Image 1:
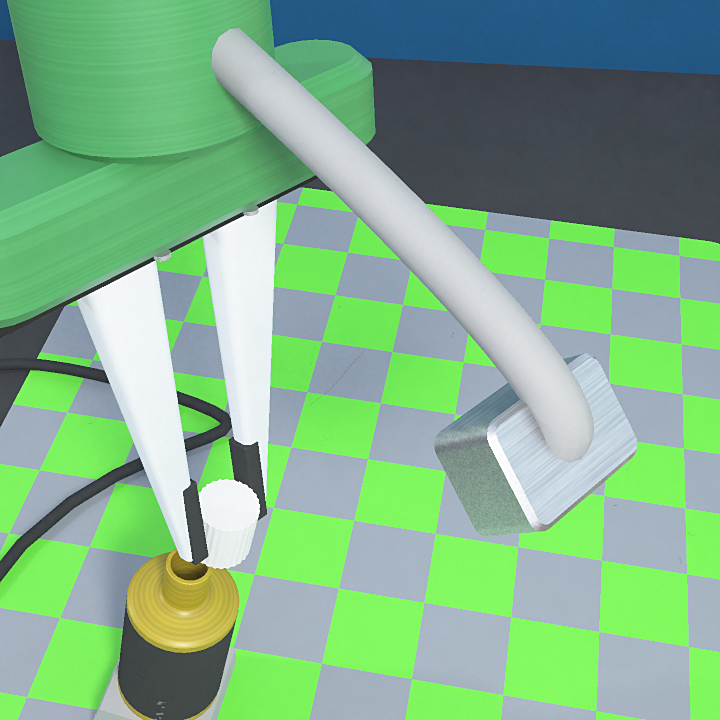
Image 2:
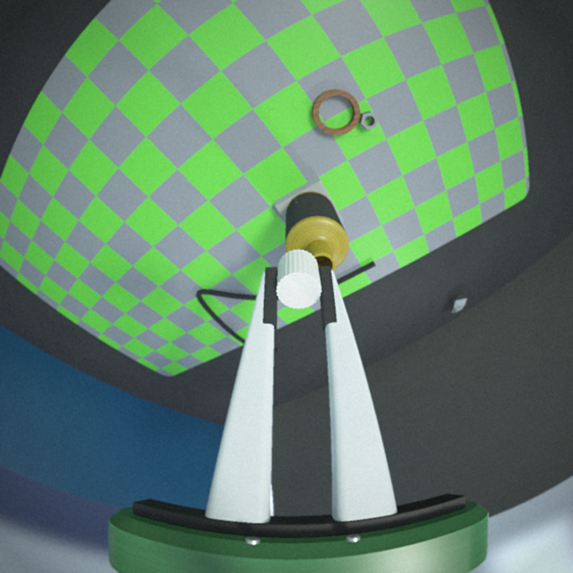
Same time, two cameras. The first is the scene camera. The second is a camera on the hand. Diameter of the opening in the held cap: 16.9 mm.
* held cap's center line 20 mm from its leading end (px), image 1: [227, 510]
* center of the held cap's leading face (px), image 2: [297, 266]
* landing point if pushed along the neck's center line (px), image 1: [219, 545]
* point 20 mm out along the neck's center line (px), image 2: [324, 286]
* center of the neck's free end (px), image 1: [189, 564]
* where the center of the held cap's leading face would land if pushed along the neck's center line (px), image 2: [297, 265]
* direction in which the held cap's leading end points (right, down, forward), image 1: [-0.21, 0.67, 0.72]
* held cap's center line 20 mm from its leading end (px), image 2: [298, 287]

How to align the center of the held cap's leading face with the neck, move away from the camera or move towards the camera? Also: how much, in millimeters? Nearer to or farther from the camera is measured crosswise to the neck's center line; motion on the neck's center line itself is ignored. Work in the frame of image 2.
away, 3 mm

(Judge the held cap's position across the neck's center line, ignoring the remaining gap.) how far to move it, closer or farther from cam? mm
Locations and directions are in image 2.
farther, 3 mm
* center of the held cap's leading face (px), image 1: [219, 542]
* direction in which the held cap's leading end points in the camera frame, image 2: [0.03, -0.57, 0.82]
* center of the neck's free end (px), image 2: [321, 266]
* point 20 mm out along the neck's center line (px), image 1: [195, 531]

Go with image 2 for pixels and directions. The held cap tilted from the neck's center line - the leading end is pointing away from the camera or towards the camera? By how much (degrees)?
away, 0.6 deg

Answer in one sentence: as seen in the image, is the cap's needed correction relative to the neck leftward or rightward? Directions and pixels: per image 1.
Its needed correction is leftward.
